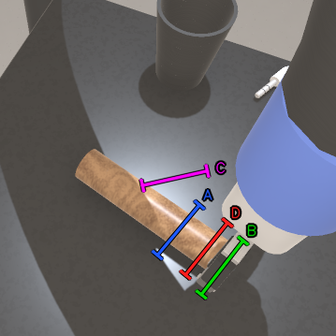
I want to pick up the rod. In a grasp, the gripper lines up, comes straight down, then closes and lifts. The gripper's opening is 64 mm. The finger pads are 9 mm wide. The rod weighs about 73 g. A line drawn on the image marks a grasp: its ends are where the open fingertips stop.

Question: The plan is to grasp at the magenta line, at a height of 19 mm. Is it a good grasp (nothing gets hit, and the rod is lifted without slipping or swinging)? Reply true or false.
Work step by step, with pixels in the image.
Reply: Open fingertips: (142, 185) and (207, 170)
Way in: a finger hits the rod at (137, 185).
Answer: false
